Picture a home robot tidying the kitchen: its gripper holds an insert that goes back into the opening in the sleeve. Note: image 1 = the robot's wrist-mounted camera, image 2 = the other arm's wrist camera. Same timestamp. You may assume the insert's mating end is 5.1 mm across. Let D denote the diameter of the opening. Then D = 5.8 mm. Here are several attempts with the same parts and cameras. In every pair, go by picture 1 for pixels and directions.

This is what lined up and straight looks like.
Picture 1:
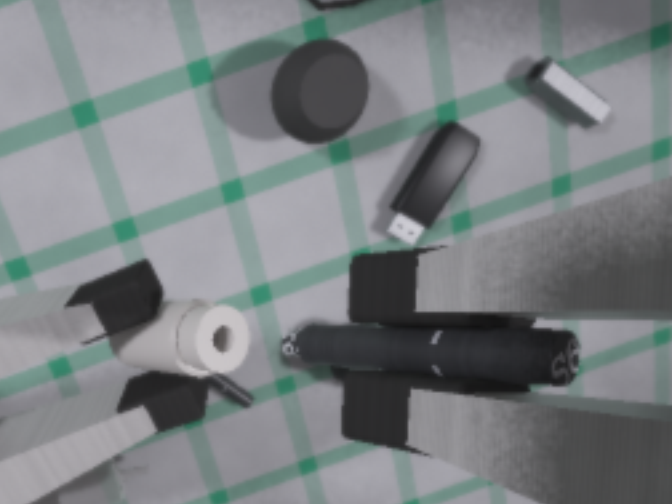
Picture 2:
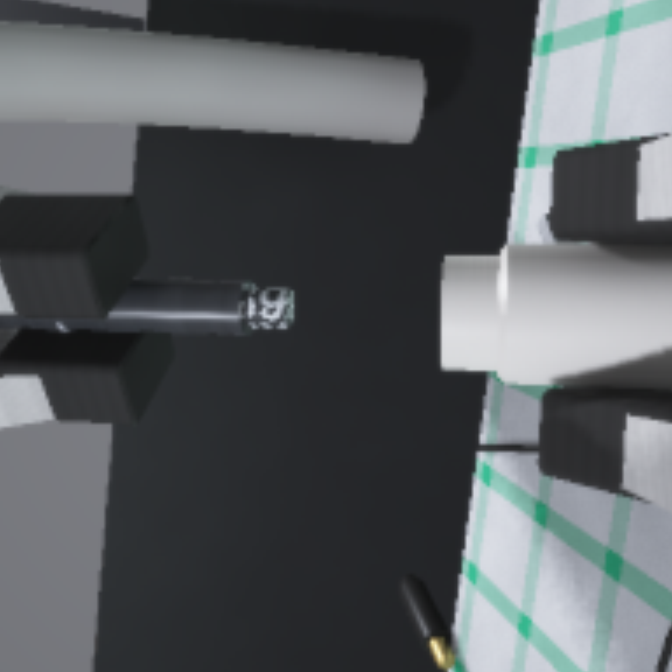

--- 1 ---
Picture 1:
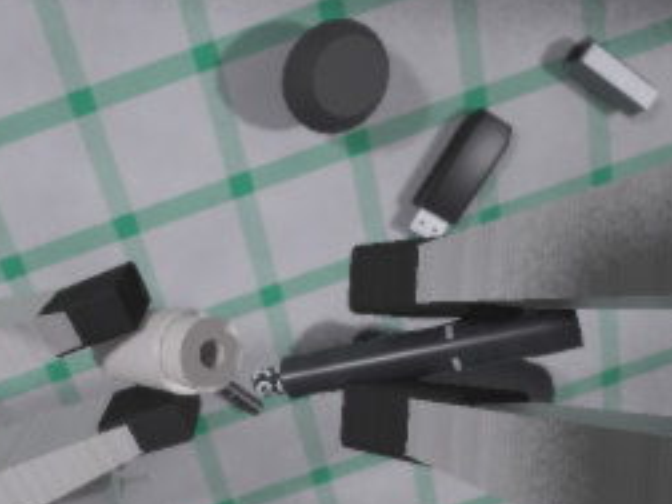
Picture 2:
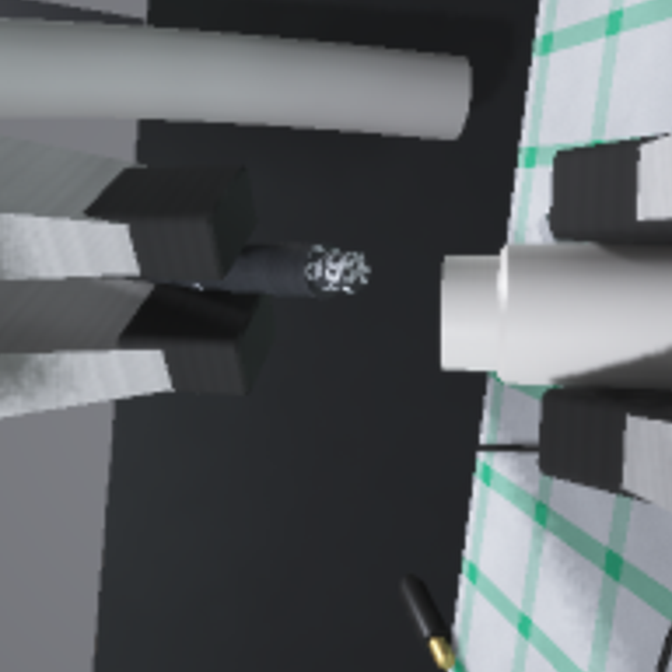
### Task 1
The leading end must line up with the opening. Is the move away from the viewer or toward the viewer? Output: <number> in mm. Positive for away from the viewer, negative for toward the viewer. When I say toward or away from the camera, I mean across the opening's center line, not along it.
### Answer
-3

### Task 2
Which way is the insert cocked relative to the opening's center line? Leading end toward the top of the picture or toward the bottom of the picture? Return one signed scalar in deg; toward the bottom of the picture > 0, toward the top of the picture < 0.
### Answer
19

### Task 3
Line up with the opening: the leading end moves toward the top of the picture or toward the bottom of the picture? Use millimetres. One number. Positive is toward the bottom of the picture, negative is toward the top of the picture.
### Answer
-4

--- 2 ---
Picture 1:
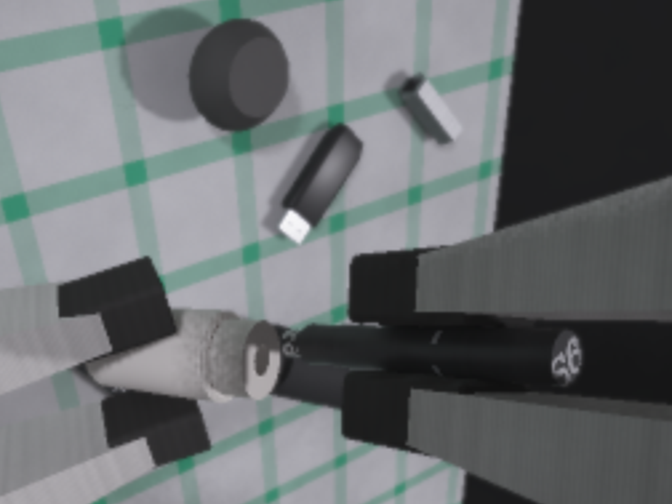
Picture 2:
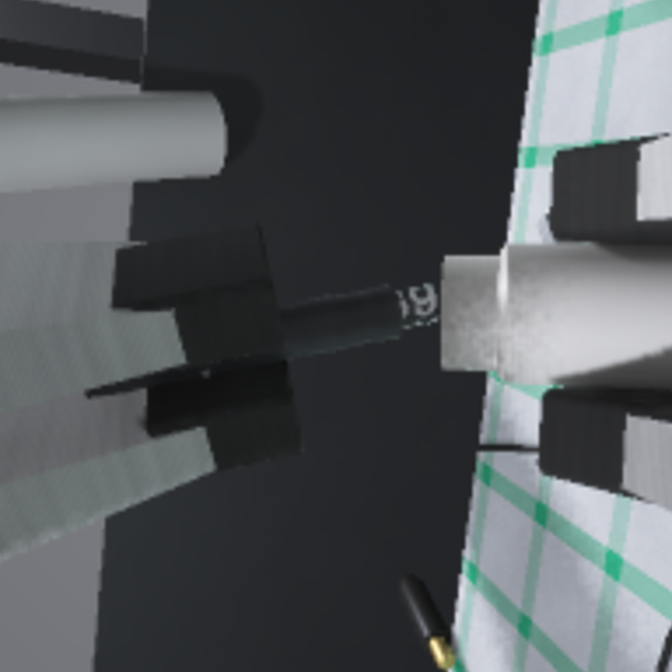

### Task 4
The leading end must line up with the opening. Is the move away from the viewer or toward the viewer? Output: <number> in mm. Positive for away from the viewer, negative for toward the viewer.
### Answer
-7

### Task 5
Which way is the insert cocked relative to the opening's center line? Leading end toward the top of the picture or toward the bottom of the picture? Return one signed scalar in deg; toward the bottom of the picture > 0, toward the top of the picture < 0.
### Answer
1

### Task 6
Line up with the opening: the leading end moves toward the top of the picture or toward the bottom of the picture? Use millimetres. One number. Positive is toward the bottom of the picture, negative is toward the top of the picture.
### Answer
4
